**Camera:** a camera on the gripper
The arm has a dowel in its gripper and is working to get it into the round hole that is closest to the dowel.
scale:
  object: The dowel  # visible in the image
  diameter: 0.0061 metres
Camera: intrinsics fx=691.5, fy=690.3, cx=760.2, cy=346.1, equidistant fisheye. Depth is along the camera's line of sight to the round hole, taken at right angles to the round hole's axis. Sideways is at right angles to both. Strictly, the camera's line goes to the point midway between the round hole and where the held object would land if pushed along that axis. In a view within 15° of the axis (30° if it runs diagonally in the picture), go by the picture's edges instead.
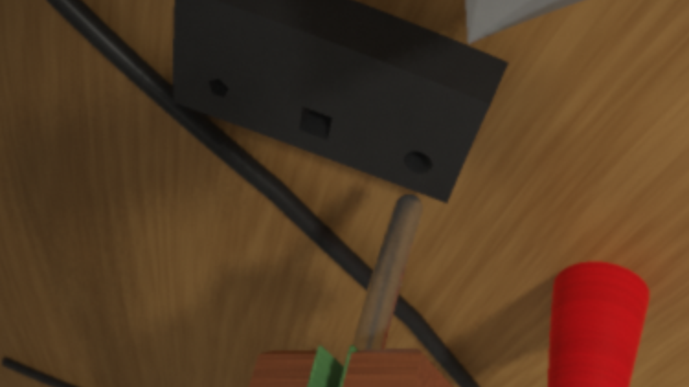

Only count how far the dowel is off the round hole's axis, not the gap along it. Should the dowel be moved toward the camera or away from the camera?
away from the camera
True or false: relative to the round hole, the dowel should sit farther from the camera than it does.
True
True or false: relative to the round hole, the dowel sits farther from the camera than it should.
False
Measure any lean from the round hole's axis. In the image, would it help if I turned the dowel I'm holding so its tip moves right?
Yes
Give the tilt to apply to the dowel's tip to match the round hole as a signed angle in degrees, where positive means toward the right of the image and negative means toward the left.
+3°
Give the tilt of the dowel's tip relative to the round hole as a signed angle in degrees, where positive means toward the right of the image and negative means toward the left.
-3°
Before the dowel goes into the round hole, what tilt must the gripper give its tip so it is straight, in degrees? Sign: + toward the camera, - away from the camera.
-4°
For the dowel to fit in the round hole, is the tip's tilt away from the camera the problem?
No
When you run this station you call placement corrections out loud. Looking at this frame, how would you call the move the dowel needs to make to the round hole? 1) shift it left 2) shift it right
1
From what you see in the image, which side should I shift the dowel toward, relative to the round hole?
The left
